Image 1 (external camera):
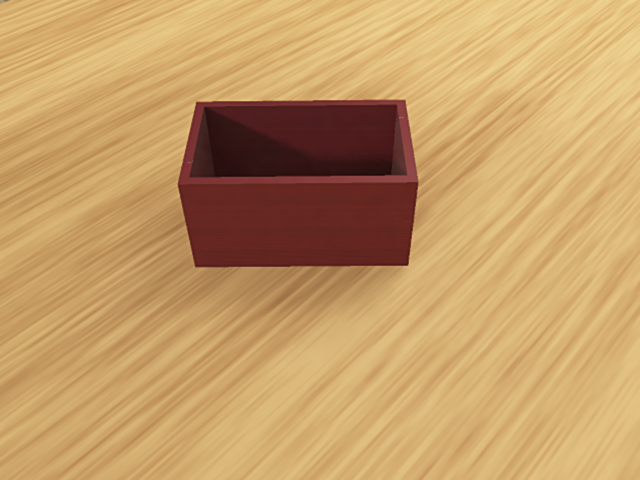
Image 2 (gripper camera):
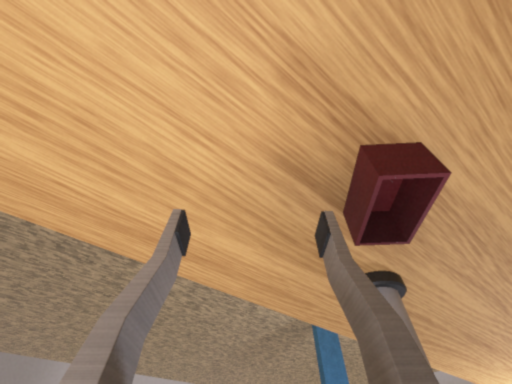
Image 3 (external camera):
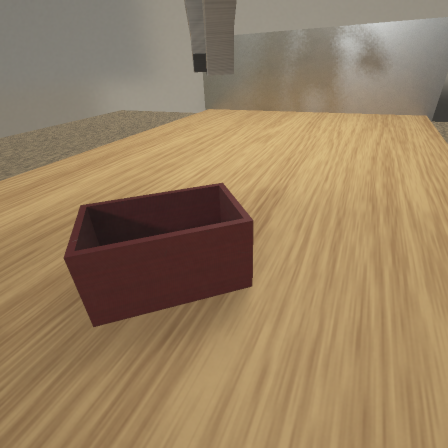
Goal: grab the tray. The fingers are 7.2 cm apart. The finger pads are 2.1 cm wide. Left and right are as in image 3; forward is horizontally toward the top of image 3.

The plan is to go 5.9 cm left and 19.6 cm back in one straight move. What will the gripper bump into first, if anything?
Nothing
